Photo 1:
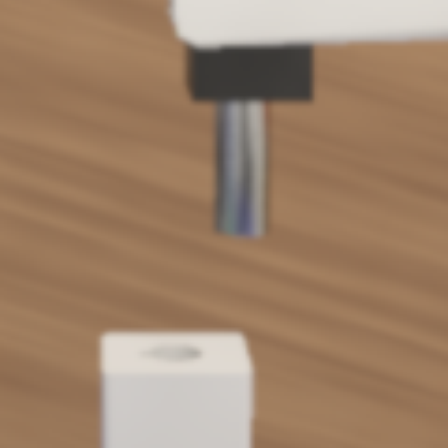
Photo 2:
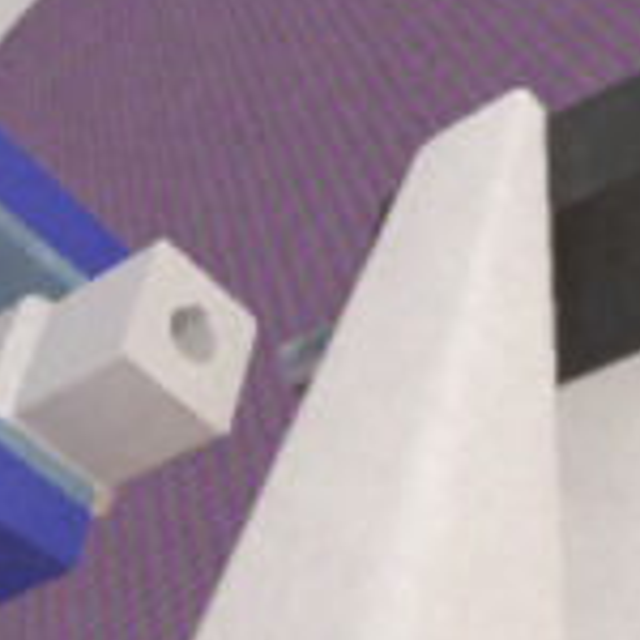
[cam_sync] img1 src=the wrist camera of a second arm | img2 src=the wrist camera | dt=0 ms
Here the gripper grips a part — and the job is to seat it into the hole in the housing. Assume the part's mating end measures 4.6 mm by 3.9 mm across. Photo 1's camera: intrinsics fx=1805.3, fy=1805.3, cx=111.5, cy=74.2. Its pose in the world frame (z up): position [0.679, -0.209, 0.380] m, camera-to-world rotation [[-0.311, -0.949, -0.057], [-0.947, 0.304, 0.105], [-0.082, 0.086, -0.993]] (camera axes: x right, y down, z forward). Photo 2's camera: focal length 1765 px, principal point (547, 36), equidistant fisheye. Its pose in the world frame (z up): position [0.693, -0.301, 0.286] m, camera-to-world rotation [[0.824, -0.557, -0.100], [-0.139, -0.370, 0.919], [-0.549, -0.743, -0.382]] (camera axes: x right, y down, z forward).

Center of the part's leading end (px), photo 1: (245, 232)
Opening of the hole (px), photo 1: (174, 353)
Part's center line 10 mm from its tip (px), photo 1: (246, 110)
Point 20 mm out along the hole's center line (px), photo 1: (176, 109)
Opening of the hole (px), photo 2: (192, 335)
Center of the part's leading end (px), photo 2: (297, 371)
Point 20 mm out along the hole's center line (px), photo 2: (401, 221)
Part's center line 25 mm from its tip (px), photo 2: (607, 228)
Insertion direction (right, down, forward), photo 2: [-0.79, 0.46, 0.41]
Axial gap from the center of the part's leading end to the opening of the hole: 9.3 mm
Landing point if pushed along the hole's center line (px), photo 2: (202, 418)
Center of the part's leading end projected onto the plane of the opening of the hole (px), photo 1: (244, 342)
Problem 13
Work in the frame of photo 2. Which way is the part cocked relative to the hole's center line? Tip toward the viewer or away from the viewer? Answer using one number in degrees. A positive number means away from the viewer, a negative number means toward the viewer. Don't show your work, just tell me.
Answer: -1
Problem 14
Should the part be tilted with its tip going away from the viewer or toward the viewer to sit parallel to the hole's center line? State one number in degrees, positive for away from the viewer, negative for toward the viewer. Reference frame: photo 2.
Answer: +1
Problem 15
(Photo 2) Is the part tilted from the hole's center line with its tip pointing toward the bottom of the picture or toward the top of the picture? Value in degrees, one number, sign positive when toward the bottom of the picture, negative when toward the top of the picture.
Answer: -2
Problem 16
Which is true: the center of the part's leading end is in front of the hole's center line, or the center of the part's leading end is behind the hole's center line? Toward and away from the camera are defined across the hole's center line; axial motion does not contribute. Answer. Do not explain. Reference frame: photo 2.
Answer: In front
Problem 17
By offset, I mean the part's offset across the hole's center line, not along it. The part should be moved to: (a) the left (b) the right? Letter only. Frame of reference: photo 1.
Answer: a
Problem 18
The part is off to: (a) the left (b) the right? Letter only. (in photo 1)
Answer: b
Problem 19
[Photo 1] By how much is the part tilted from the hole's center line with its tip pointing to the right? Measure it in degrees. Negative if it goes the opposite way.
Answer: 0
